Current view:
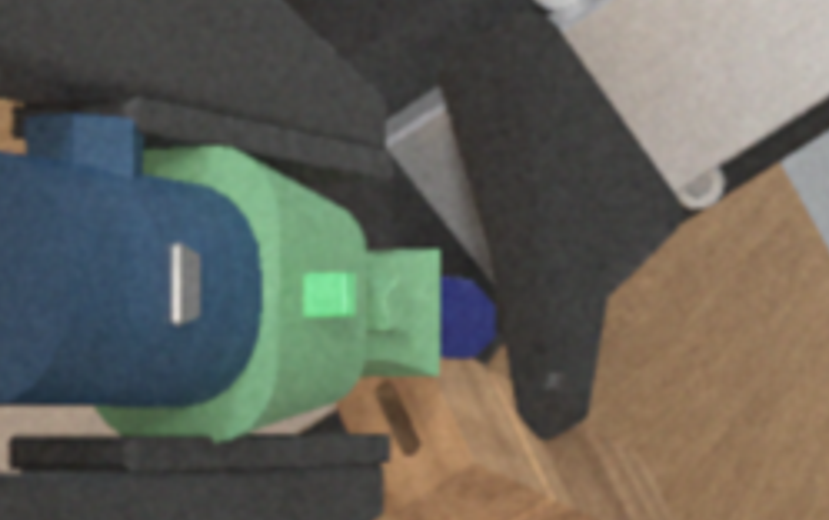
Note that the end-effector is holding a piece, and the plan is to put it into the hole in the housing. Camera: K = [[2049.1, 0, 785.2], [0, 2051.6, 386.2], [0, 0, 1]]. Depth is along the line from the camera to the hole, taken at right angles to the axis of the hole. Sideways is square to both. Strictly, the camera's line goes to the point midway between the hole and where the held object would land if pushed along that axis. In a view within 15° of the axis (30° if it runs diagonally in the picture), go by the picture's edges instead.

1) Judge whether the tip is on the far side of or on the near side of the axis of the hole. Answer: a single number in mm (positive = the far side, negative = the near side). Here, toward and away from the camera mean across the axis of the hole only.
-4.0
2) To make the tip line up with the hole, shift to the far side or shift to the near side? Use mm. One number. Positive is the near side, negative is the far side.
-4.0
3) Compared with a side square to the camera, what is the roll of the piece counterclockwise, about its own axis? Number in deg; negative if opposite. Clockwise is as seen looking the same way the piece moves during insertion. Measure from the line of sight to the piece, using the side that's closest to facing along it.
5
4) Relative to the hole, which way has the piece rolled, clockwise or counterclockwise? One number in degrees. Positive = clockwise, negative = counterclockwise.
33
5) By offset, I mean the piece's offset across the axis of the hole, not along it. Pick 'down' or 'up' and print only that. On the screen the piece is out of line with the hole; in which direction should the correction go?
down
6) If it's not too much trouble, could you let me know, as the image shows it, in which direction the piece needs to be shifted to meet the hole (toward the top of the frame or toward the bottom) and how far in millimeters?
Toward the bottom of the frame, 8.2 mm
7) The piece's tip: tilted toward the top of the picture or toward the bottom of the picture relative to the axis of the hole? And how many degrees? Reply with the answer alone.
Up, 14 degrees
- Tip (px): x=491, y=322
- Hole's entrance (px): x=397, y=418
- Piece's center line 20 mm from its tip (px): x=300, y=305
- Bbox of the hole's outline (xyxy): [375, 380, 420, 456]
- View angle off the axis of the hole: 31 degrees
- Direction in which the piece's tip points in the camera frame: [0.38, 0.02, 0.92]
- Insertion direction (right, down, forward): [0.29, 0.24, 0.93]
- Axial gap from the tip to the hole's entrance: 2.6 mm
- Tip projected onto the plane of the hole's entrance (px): x=508, y=332
